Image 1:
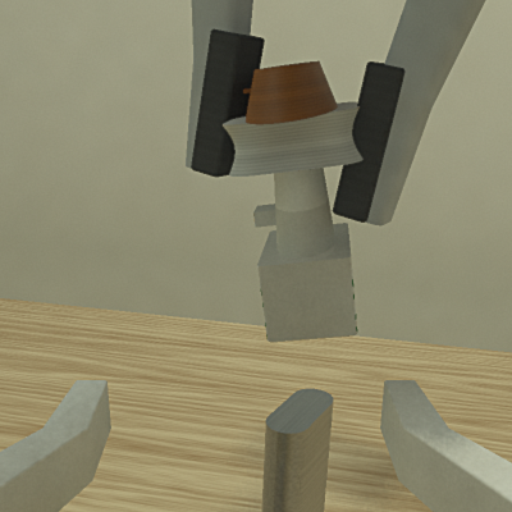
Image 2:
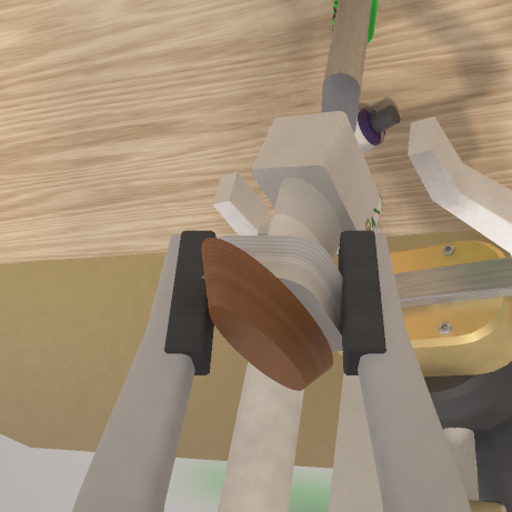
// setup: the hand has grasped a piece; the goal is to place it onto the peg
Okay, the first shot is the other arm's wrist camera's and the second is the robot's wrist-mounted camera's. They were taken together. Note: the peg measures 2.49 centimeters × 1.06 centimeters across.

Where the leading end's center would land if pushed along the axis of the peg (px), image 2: (341, 99)
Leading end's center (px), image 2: (331, 163)
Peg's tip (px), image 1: (300, 409)
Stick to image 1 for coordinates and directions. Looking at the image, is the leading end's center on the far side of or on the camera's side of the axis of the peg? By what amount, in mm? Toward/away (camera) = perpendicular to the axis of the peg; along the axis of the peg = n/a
Far side, 3.0 mm
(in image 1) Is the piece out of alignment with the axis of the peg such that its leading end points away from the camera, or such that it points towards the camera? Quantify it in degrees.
Towards, 1°
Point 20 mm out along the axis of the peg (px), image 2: (331, 159)
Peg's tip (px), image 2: (339, 109)
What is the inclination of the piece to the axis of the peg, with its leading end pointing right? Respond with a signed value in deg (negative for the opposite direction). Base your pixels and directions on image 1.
+10
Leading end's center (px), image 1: (313, 313)
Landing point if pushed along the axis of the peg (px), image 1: (307, 404)
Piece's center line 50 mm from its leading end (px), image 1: (290, 95)
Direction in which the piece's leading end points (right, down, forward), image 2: [0.30, -0.83, 0.46]
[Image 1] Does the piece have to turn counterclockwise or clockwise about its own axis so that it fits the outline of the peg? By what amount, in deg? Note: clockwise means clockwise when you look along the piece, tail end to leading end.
Clockwise, 23°
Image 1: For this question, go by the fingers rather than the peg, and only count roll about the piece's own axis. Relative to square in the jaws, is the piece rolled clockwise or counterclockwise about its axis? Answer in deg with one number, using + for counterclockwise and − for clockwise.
+24
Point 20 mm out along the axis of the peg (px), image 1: (305, 335)
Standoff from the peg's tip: 24.5 mm
